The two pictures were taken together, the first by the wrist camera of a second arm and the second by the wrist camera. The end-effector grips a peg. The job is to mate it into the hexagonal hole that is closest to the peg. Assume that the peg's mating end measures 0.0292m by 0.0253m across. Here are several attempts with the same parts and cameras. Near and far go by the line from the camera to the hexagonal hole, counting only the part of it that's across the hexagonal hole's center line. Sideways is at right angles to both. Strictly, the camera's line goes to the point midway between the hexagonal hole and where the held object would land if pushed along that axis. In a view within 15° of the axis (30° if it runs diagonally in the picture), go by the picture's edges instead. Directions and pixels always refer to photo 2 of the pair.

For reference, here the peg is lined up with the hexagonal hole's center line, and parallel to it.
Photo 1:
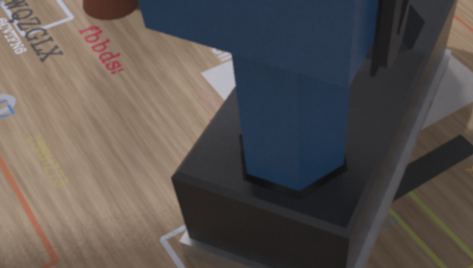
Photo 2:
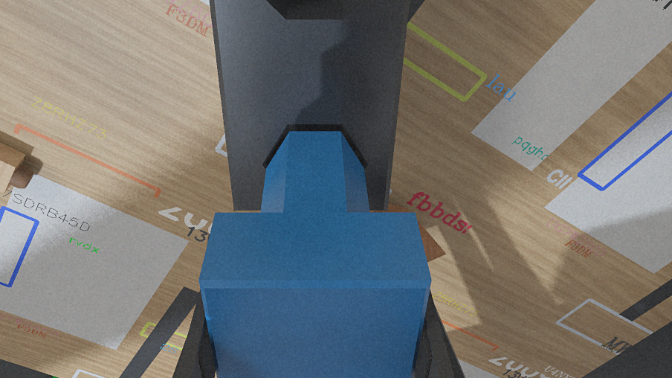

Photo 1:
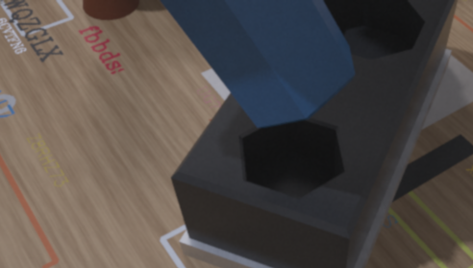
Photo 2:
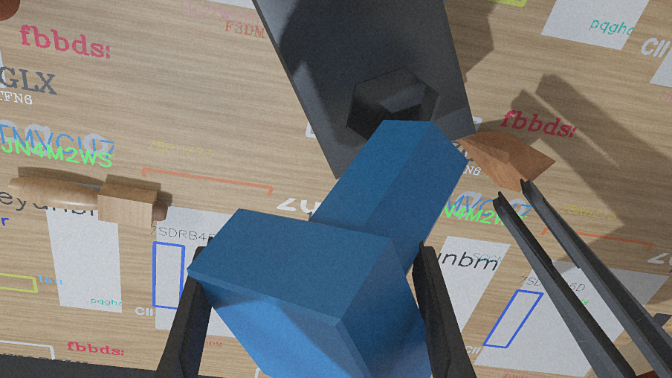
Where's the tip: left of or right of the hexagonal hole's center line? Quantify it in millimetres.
right, 5 mm
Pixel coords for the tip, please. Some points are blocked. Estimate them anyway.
[420, 154]

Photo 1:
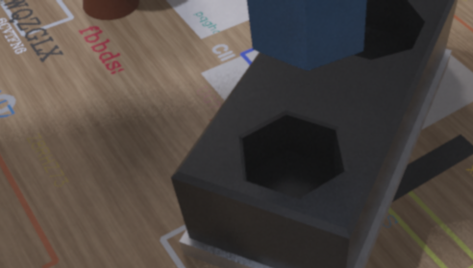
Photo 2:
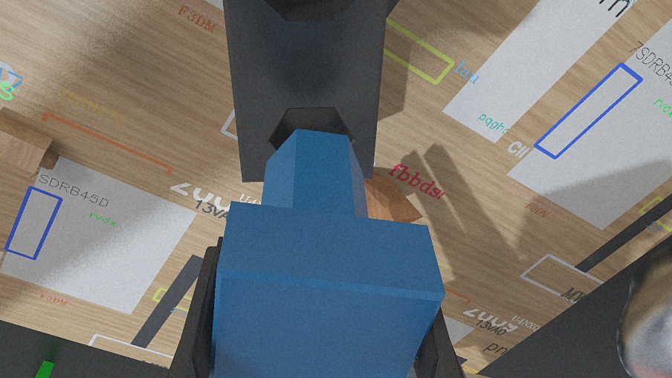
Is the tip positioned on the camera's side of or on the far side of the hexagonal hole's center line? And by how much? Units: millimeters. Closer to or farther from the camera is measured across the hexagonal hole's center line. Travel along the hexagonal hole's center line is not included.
camera's side, 11 mm
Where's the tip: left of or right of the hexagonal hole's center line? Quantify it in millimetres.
right, 1 mm
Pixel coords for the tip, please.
[315, 165]

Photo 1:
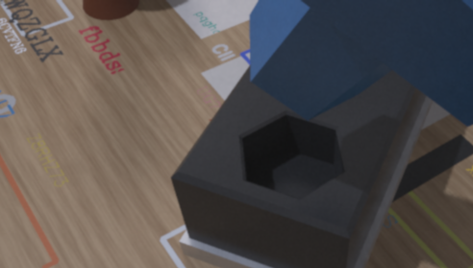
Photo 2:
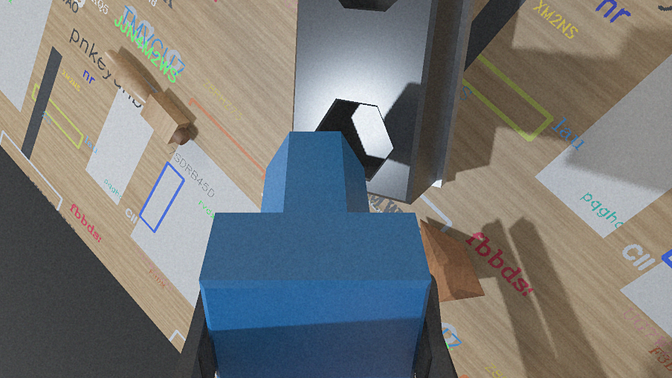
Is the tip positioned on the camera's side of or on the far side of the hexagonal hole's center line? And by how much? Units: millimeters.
camera's side, 3 mm
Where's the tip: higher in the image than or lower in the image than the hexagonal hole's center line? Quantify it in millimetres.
lower, 2 mm
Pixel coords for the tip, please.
[315, 165]

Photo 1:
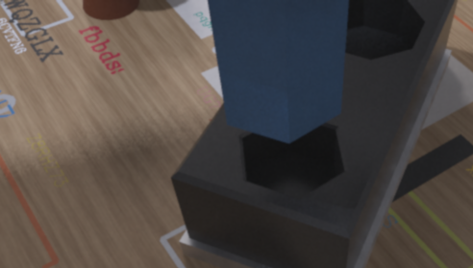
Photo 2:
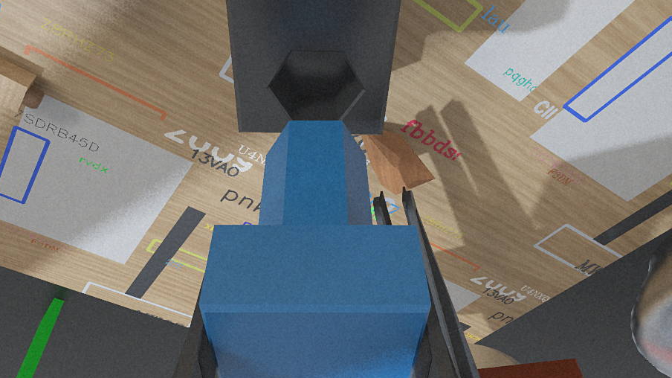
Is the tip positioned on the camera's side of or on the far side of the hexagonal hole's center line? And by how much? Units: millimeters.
far side, 6 mm
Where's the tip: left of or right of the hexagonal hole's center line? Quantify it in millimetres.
0 mm
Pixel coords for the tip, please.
[315, 152]

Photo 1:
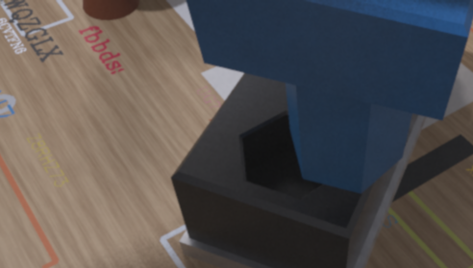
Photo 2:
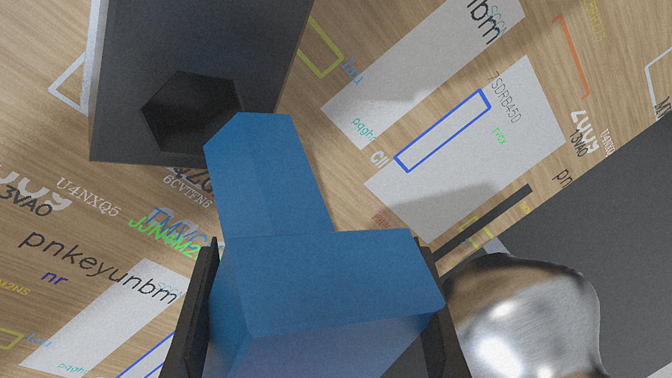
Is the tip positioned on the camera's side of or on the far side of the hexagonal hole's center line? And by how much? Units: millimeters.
far side, 8 mm
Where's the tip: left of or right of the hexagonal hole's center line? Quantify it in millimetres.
right, 13 mm
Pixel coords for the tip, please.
[253, 144]
